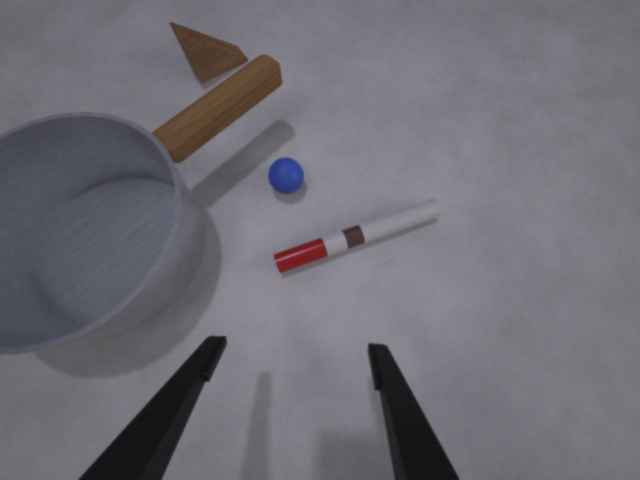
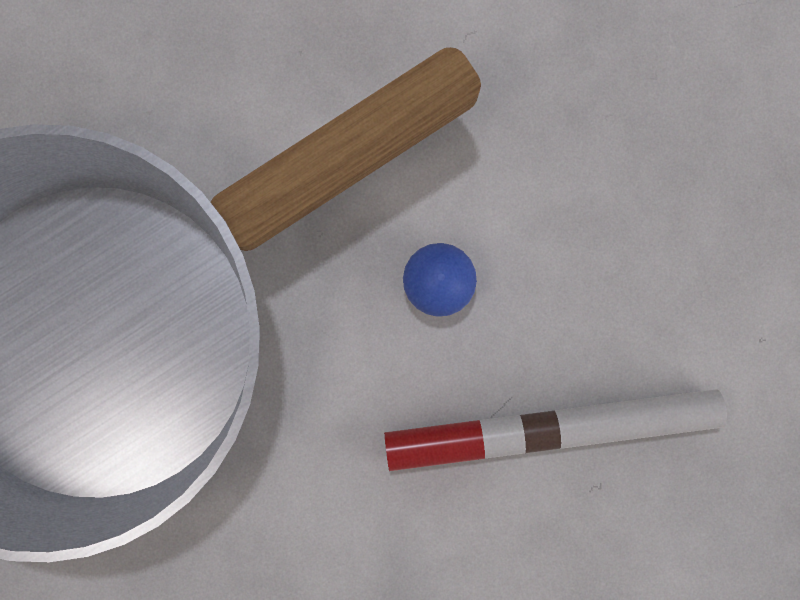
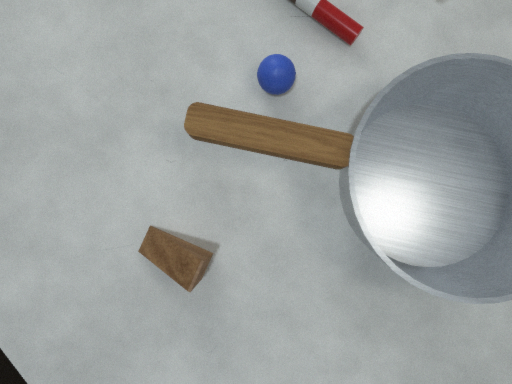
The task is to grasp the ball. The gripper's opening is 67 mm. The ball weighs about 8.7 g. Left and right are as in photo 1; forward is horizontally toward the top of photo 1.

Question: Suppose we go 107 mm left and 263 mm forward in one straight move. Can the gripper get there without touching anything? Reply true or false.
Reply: true
